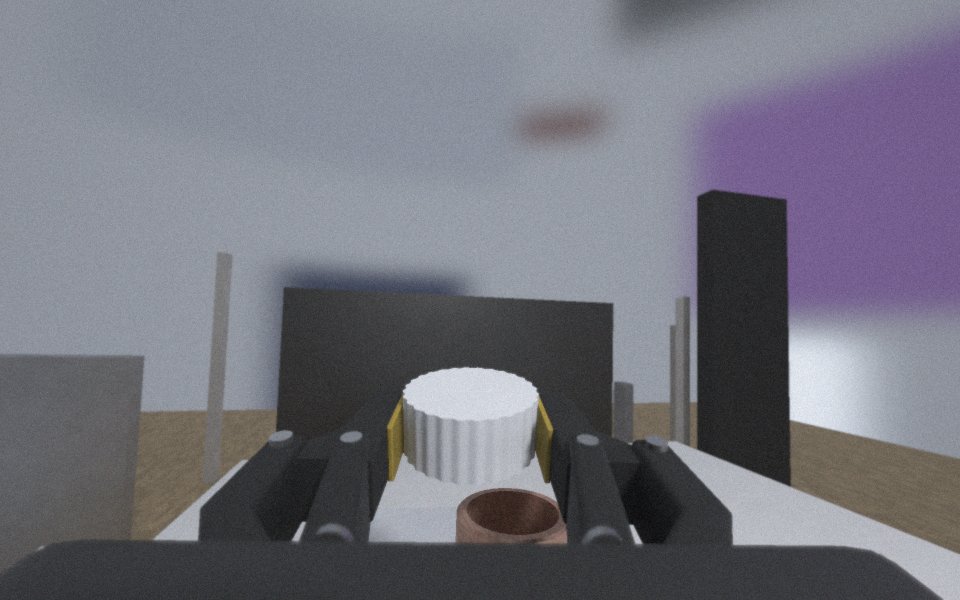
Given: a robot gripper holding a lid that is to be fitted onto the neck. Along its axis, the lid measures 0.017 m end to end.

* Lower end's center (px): x=469, y=444
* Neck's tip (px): x=512, y=510
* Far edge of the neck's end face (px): x=510, y=488
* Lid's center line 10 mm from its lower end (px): x=470, y=412
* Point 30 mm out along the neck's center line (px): x=514, y=407
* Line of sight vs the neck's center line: 65°
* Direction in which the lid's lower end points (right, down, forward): [-0.02, 0.98, 0.18]
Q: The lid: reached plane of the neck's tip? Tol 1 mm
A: No
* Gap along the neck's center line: 19 mm
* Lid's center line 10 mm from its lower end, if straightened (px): x=470, y=409
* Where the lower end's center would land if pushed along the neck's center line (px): x=468, y=510
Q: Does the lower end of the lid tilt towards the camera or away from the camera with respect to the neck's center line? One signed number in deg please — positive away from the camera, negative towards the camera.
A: 13
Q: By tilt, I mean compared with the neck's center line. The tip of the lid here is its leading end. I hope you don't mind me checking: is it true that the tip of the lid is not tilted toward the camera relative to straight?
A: Yes
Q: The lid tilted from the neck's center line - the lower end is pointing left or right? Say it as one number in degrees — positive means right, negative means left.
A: 0
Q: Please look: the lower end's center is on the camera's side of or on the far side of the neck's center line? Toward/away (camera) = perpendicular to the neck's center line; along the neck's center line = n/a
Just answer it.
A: Camera's side
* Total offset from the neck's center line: 13 mm
